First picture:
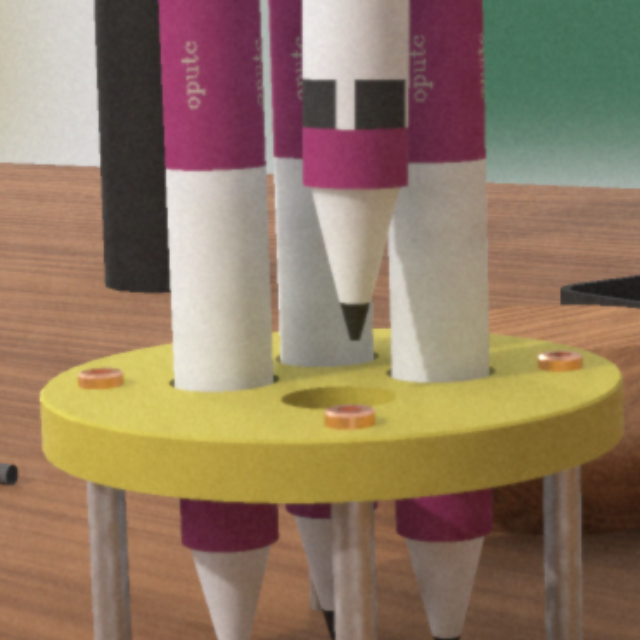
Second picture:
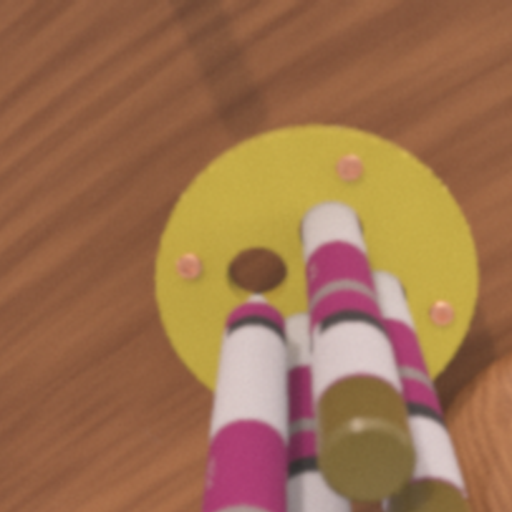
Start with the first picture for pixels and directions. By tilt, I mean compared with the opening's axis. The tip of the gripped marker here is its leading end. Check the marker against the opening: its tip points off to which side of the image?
Left

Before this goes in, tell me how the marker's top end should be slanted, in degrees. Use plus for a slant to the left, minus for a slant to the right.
+1.8°

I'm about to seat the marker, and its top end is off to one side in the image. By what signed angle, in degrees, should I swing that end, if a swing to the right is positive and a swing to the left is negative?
-1.8°

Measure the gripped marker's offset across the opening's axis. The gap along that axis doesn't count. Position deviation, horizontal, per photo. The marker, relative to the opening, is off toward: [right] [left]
Right

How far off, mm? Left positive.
-2.2 mm
